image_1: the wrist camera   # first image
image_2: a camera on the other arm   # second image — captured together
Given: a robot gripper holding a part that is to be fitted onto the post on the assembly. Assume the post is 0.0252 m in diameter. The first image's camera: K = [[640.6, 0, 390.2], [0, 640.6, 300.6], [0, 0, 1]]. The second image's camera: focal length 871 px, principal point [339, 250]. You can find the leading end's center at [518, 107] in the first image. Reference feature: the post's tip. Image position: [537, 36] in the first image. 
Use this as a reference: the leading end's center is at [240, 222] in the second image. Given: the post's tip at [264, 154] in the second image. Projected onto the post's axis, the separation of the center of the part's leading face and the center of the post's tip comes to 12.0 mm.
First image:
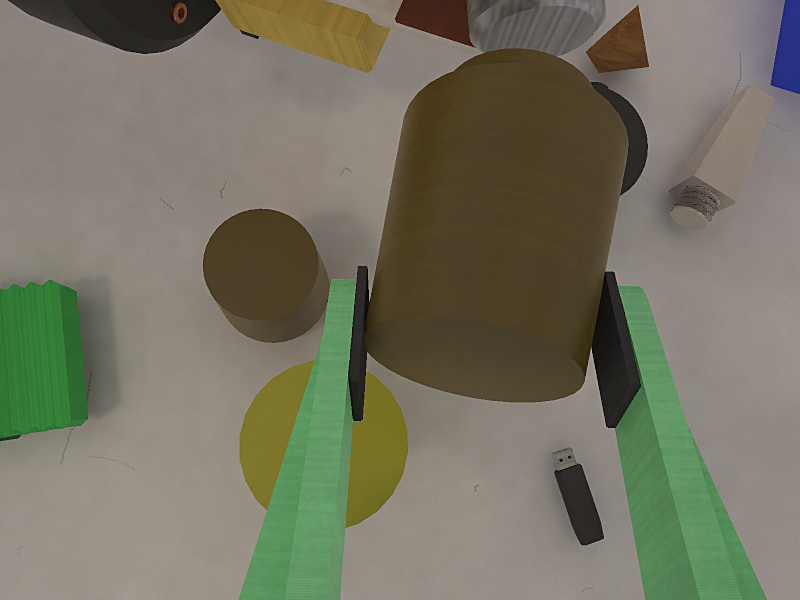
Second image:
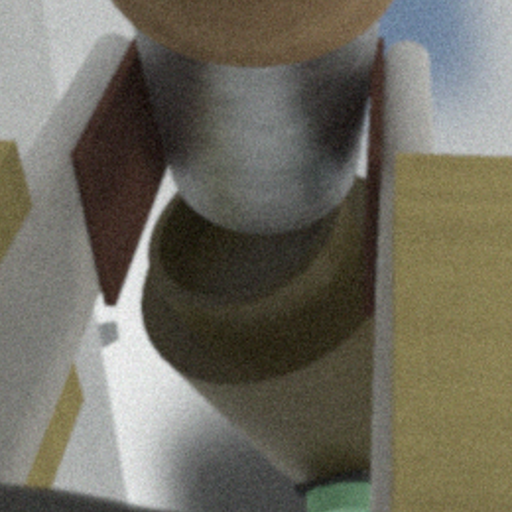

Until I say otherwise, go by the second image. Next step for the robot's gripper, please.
Swing the part's rear end 18° to the left and 17° away from the viewer, pivoting on its leading end. Move the part 4 mm to the right and 4 mm away from the viewer. Then guide it straight on.
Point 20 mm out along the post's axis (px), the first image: [545, 139]
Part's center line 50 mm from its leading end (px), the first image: [473, 345]
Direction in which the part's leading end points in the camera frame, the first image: [0.22, -0.89, 0.40]
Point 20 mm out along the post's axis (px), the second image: [268, 222]
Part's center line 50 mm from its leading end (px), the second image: [343, 393]
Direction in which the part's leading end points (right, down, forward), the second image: [-0.29, -0.61, -0.74]
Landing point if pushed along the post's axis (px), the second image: [236, 181]
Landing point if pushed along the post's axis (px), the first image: [513, 48]
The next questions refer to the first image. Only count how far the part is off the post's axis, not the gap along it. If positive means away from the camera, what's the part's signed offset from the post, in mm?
+3 mm
